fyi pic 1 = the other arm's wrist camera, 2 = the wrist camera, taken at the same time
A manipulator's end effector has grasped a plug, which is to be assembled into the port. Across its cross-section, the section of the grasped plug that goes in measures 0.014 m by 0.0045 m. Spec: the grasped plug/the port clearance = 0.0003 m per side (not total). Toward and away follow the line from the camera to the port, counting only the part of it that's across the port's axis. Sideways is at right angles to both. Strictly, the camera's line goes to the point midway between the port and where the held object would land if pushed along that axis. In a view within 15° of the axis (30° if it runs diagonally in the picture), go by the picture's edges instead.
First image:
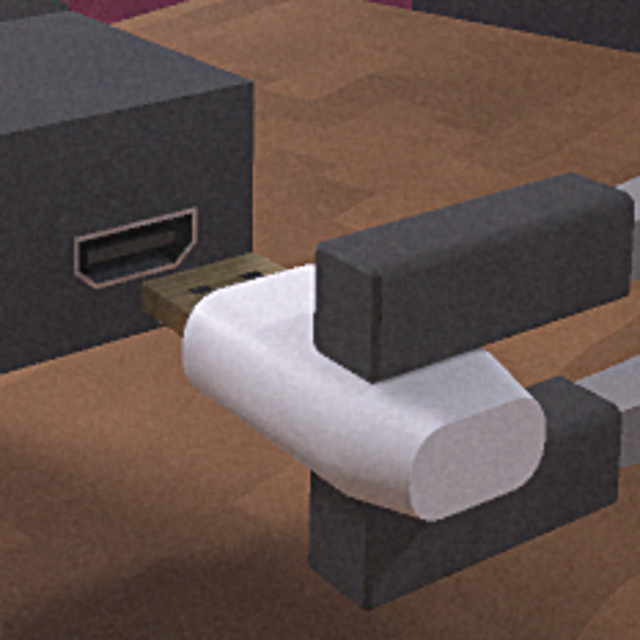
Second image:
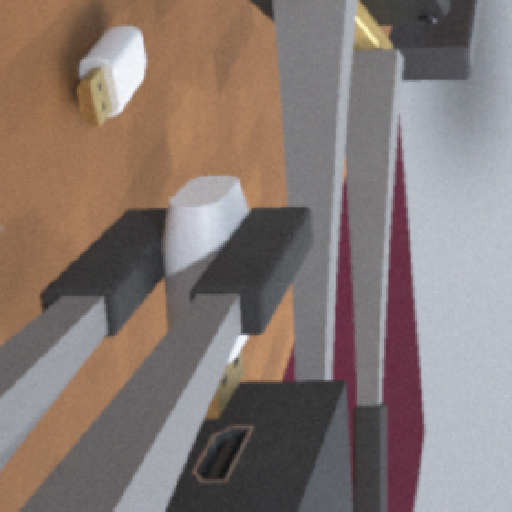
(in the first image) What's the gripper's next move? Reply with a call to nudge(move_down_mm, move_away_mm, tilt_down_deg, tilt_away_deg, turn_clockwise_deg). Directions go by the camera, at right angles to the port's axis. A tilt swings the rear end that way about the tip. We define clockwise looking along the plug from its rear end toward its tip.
nudge(0.0, 0.0, 0, 1, 0)
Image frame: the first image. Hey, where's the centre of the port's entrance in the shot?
[136, 250]
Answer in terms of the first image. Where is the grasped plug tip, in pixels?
[197, 287]
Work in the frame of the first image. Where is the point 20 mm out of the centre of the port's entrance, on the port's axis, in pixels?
[267, 329]
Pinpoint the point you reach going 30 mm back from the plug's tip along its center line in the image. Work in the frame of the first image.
[437, 432]
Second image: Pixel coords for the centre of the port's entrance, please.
[221, 453]
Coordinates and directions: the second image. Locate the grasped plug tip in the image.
[217, 396]
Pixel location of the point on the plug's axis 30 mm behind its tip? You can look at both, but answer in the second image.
[206, 216]
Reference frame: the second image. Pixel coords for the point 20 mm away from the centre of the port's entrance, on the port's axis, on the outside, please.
[213, 337]
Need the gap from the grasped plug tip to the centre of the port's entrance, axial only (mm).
10 mm
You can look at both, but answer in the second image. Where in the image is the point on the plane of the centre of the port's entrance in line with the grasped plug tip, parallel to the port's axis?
[221, 453]
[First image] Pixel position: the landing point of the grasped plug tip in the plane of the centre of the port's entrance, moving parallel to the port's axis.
[136, 250]
